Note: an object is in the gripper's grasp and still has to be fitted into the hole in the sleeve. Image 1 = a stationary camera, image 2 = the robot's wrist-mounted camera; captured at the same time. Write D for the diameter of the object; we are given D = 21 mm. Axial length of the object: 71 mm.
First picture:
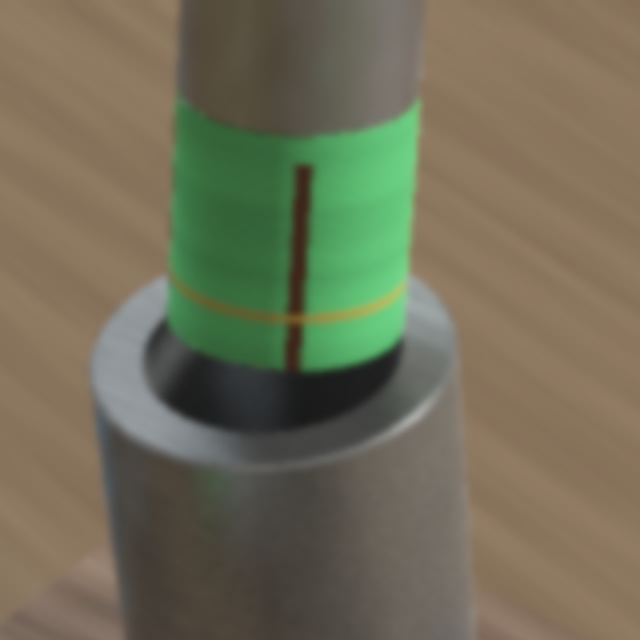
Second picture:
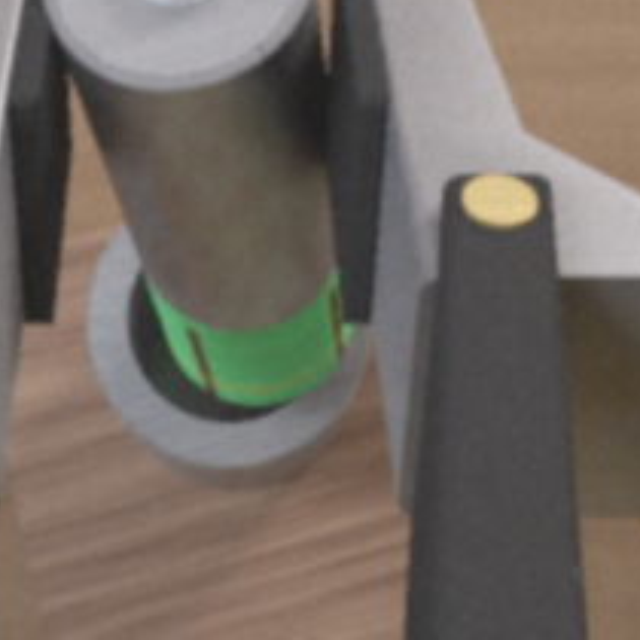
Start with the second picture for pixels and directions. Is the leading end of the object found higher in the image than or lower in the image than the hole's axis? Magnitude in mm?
0.5 mm lower
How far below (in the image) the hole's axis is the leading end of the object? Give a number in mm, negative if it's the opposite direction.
0.5
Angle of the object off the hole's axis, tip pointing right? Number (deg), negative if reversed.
5
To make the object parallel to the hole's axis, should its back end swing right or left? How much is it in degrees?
5° right
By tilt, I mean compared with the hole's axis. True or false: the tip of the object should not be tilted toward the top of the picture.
False
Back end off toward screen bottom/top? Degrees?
Toward screen top, 13°
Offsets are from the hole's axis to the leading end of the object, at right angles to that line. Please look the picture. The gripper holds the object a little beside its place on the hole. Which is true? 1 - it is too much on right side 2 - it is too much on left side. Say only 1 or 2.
1
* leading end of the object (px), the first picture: (284, 321)
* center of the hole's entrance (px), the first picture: (272, 352)
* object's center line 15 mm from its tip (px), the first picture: (293, 163)
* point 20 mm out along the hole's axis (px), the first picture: (253, 166)
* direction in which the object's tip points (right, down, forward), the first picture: [-0.03, 0.83, 0.56]
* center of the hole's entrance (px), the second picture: (228, 316)
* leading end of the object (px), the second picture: (259, 313)
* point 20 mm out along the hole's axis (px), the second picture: (225, 286)
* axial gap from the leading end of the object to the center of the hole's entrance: 5.6 mm
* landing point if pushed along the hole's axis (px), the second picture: (259, 321)
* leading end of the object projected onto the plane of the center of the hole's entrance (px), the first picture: (289, 372)
